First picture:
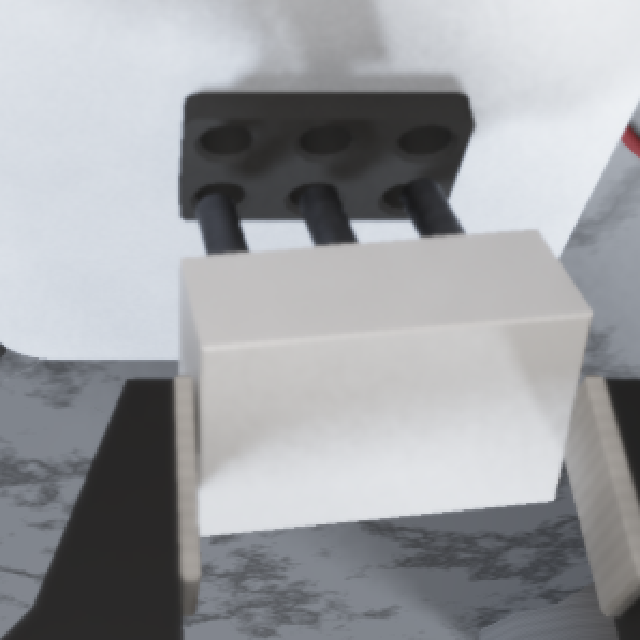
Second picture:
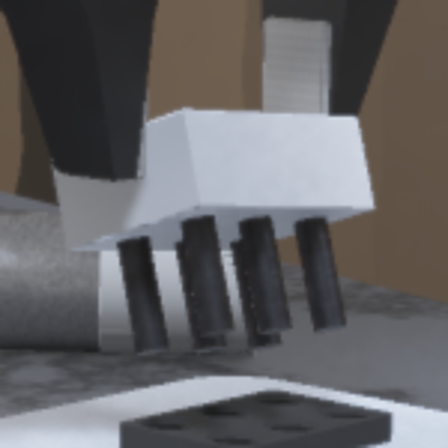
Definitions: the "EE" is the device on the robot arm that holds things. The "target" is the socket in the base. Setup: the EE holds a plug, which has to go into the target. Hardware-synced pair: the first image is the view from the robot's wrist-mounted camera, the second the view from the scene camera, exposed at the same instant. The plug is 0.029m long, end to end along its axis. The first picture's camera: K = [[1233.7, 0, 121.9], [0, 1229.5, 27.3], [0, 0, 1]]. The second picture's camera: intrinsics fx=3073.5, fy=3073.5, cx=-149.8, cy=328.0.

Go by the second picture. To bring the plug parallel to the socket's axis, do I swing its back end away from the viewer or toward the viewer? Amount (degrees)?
Toward, 18°
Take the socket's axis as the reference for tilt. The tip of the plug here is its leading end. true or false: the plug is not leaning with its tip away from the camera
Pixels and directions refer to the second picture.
true
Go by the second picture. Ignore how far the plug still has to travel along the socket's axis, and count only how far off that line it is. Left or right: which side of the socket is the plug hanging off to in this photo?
left
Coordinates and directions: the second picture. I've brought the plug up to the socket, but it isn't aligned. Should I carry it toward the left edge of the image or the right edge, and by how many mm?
The right edge, 2 mm
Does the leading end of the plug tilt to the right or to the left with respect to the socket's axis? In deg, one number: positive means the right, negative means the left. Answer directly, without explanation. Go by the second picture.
12
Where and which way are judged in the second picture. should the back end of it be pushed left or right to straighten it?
right
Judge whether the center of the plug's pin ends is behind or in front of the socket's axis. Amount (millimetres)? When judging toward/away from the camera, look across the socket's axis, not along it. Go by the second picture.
In front, 1 mm
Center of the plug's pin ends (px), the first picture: (315, 243)
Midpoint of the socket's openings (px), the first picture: (320, 173)
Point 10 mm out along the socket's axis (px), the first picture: (329, 242)
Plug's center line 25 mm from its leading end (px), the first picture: (376, 398)
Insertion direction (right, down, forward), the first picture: [0.00, -0.75, 0.66]
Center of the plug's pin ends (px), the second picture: (242, 340)
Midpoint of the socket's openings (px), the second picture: (257, 418)
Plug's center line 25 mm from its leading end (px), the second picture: (210, 165)
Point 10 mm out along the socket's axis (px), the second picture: (259, 347)
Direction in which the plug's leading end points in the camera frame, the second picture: [0.16, 0.98, -0.15]
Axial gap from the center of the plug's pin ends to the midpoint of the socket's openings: 11 mm
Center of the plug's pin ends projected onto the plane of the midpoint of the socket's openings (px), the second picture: (240, 418)
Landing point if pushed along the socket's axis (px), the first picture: (306, 166)
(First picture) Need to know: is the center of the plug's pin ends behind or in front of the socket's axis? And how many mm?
In front, 2 mm
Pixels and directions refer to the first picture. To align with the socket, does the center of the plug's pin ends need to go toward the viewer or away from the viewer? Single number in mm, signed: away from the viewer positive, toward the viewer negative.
2
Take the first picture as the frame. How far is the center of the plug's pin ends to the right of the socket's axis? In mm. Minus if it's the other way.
-2
